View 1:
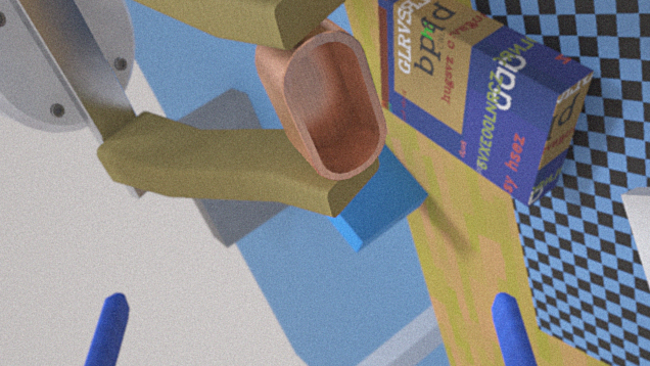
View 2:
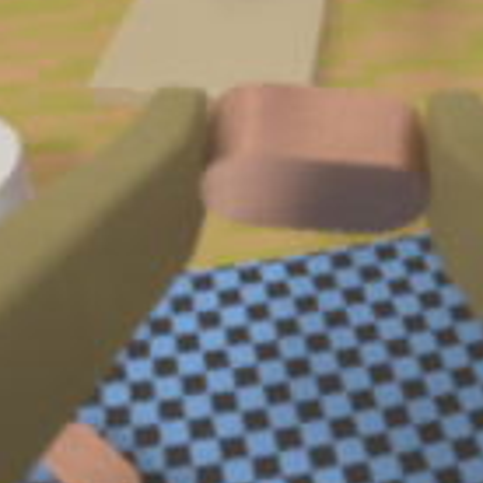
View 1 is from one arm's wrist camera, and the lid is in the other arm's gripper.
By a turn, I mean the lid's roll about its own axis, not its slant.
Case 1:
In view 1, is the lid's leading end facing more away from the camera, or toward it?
toward

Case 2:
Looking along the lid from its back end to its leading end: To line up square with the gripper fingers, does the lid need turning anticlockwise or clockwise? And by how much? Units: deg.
anticlockwise, 6.5°

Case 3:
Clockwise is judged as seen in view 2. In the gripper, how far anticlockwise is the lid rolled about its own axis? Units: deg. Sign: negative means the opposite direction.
-6.5

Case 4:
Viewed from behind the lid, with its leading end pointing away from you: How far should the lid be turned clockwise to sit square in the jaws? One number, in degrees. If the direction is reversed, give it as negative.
-6.5
